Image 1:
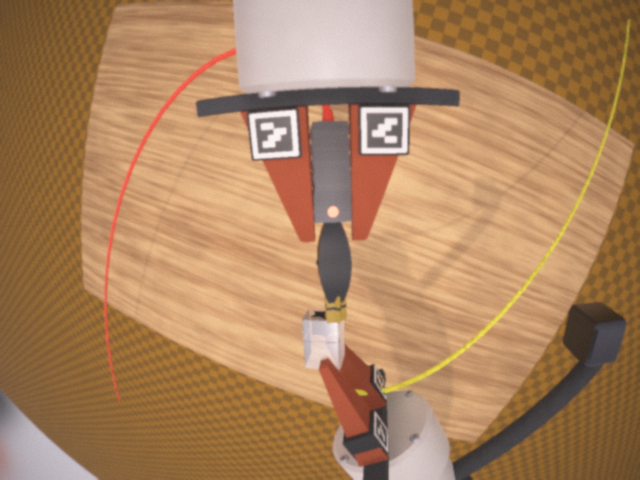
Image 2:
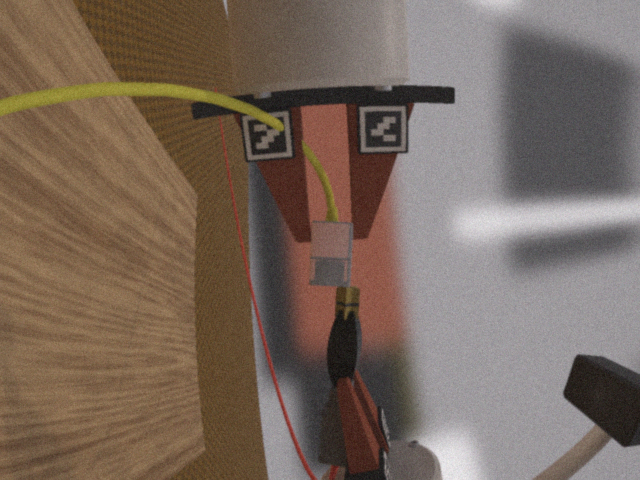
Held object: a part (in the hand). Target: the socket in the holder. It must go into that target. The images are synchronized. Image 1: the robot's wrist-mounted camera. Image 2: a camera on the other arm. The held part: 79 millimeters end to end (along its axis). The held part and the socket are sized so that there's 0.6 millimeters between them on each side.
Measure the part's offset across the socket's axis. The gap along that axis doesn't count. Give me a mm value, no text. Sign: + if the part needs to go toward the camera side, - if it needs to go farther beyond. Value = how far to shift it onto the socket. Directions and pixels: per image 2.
-6

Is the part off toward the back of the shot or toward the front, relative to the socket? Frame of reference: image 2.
Toward the front

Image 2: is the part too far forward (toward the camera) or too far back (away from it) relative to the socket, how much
too far forward, 6 mm

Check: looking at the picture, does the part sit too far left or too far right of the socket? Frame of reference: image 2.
Too far right
